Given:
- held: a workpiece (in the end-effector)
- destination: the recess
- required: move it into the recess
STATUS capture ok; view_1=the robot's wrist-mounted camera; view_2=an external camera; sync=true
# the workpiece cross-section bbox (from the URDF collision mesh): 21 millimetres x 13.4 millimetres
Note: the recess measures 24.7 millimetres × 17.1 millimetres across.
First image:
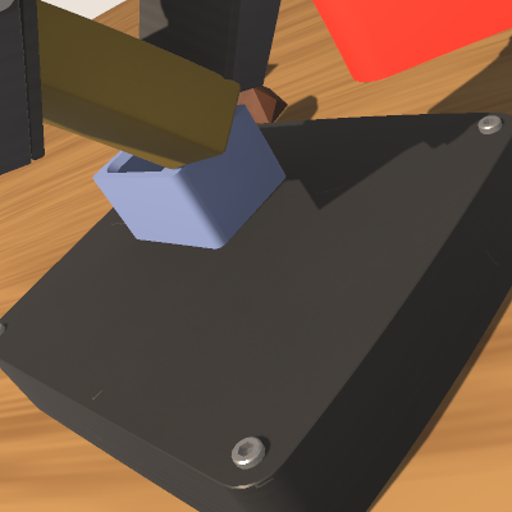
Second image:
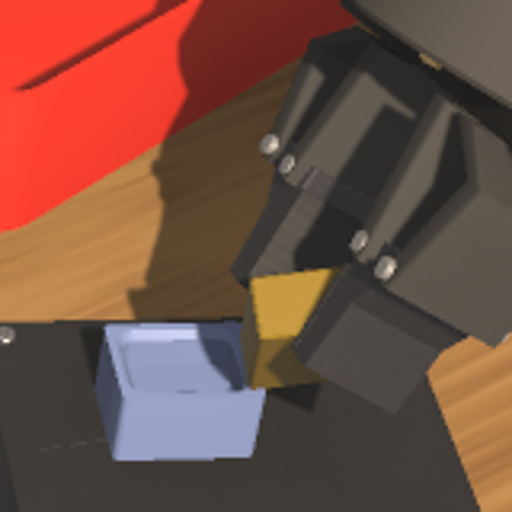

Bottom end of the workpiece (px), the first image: (205, 129)
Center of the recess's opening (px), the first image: (165, 142)
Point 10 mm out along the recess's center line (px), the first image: (139, 104)
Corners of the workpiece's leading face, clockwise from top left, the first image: (187, 109), (241, 86), (225, 152), (172, 167)
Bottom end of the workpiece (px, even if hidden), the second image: (291, 355)
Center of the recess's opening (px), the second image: (184, 360)
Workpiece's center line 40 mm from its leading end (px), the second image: (305, 304)
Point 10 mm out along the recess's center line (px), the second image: (190, 326)
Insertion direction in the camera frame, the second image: [-0.08, 0.81, 0.58]
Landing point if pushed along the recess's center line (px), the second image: (287, 372)
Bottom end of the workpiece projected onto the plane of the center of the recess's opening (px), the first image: (219, 151)

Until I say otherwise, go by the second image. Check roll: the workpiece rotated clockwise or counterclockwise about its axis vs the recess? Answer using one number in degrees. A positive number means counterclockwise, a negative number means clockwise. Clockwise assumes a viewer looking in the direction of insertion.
0

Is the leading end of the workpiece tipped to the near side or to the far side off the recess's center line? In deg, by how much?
Far side, 33 deg

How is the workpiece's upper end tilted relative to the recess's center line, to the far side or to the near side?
Near side

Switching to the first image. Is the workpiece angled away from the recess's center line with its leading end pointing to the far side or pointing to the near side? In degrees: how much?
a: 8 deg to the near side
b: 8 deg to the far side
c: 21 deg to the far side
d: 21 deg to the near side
b

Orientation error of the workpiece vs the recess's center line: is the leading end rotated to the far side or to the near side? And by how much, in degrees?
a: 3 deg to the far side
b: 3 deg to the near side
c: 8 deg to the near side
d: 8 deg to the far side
d
